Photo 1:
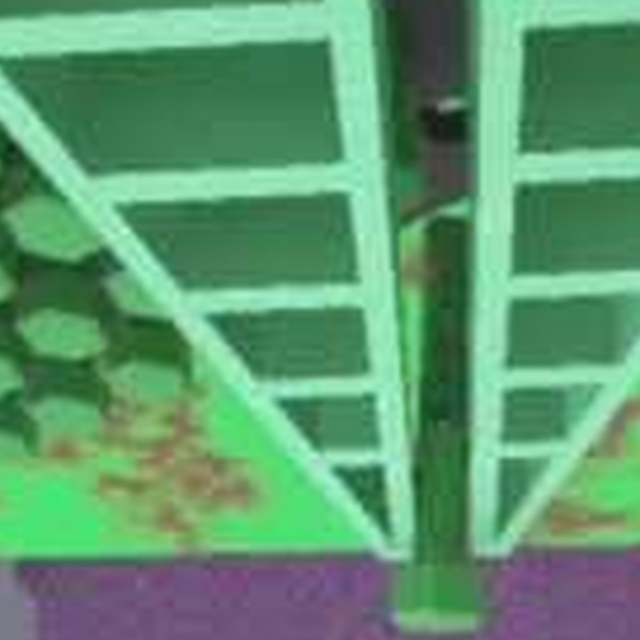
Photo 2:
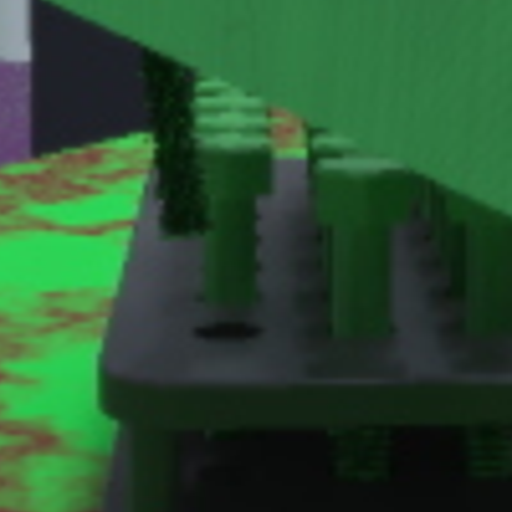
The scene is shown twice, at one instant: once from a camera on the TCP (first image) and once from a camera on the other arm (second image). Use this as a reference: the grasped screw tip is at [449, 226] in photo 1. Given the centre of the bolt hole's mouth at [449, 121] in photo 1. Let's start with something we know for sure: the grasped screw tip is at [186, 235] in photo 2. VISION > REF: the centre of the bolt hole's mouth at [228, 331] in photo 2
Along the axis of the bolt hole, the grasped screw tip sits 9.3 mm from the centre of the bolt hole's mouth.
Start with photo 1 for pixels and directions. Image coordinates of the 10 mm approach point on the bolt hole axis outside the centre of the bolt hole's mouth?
[449, 202]

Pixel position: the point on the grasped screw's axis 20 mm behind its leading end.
[444, 405]

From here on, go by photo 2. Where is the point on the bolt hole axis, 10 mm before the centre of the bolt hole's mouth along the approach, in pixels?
[227, 233]

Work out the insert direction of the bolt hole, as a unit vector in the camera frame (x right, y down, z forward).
[-0.02, 0.99, 0.17]

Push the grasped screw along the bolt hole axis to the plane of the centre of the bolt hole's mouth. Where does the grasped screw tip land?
[187, 325]

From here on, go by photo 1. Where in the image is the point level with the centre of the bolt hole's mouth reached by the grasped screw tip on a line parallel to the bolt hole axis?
[449, 152]

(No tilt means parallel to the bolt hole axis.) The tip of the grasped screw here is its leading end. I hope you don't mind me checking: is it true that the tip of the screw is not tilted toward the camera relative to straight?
No

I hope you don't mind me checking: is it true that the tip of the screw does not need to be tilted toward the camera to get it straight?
Yes

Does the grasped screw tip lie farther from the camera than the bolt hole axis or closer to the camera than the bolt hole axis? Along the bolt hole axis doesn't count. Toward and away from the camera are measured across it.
farther

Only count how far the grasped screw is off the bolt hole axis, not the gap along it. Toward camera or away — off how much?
4.9 mm away from the camera.

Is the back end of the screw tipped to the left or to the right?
left

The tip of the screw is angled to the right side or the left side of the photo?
It is angled to the right side.

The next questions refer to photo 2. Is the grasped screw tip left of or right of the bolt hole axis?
left
